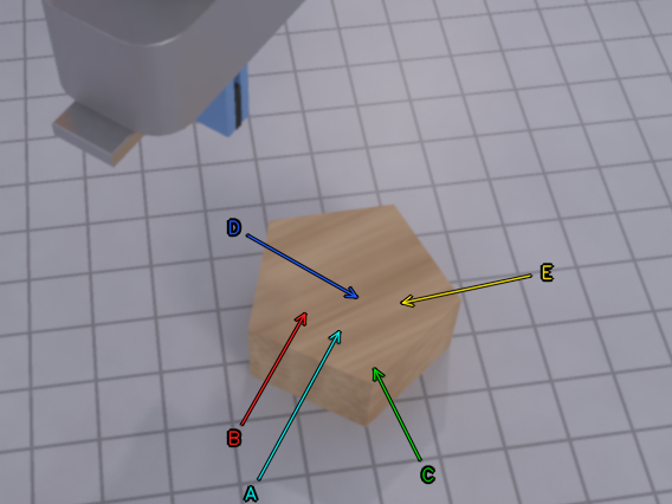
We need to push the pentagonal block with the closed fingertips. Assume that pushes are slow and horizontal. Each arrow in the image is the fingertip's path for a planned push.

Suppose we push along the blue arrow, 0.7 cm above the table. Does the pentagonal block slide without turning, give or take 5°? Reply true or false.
false
